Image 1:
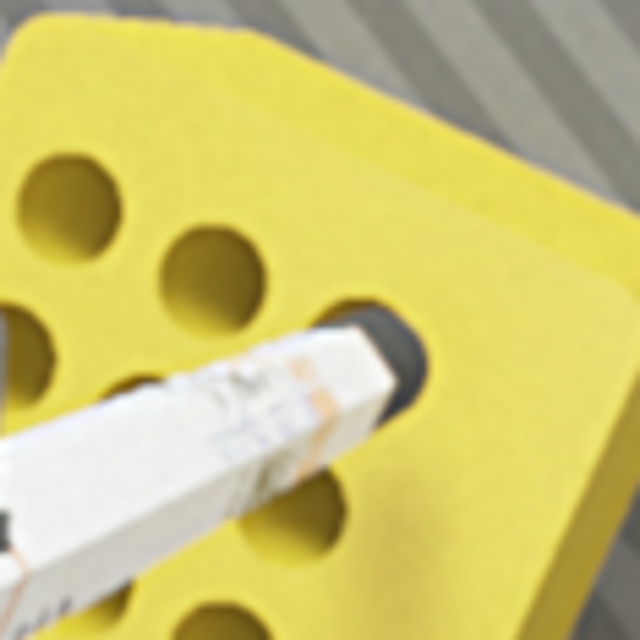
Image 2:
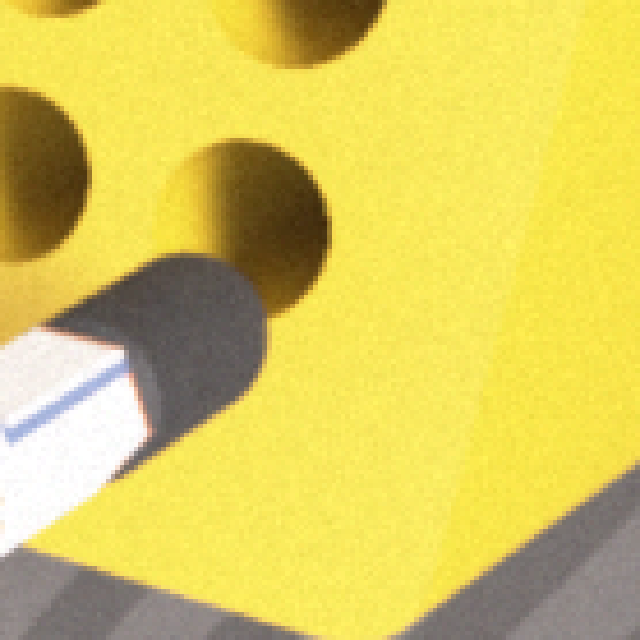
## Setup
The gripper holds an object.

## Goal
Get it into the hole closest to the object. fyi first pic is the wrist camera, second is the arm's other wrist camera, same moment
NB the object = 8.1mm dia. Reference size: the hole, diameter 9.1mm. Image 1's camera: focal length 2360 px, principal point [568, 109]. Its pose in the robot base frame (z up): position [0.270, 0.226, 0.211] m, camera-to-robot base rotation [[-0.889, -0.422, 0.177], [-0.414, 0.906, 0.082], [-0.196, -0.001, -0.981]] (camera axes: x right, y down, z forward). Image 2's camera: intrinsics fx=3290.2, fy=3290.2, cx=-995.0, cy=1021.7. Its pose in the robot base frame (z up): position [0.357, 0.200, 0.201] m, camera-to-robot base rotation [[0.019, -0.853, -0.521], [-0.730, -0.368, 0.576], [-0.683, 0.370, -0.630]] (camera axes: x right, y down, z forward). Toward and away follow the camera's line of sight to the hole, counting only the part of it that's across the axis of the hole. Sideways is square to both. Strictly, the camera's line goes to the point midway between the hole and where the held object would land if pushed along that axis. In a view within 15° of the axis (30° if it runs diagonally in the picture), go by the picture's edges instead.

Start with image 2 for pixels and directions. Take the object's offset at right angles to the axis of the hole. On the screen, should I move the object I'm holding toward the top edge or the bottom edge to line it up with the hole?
top
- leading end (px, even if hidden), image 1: [379, 364]
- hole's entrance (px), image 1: [359, 355]
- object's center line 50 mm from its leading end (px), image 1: [148, 473]
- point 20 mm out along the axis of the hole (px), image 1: [274, 386]
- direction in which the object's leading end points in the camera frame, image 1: [0.15, 0.00, 0.99]
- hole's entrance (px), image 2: [240, 232]
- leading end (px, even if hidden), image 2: [196, 329]
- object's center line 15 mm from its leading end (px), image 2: [49, 421]
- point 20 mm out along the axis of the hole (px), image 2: [44, 328]
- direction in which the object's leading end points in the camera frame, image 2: [0.67, -0.41, 0.62]
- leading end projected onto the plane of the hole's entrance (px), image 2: [255, 298]
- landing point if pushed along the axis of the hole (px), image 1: [403, 355]
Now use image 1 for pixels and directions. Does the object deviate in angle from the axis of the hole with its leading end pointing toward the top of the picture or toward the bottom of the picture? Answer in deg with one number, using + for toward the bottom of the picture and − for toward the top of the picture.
-1
